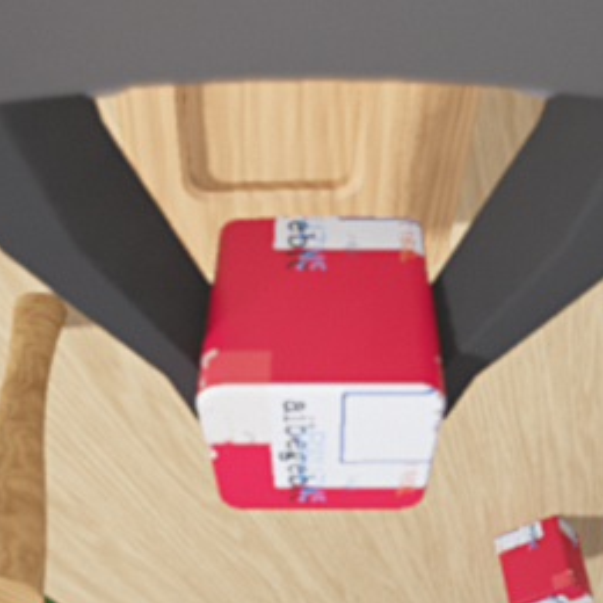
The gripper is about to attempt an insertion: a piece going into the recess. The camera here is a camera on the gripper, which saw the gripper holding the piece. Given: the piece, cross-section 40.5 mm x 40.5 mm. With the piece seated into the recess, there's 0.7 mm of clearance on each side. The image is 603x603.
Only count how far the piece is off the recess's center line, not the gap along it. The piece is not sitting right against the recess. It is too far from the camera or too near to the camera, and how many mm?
Too far from the camera, by 13.8 mm.
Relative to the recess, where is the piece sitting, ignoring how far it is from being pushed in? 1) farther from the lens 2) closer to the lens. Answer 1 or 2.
1
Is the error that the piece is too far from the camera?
Yes
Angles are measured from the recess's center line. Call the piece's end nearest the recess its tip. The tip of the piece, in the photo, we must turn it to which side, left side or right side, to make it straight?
left
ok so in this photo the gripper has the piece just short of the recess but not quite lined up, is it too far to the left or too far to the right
too far to the right
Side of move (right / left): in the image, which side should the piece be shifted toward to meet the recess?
Left
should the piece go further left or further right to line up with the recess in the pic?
further left
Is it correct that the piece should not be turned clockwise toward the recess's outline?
No
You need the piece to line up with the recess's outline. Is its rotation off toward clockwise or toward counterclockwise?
It's off toward counterclockwise.
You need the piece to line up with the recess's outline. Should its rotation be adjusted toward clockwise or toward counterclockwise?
It should be adjusted toward clockwise.
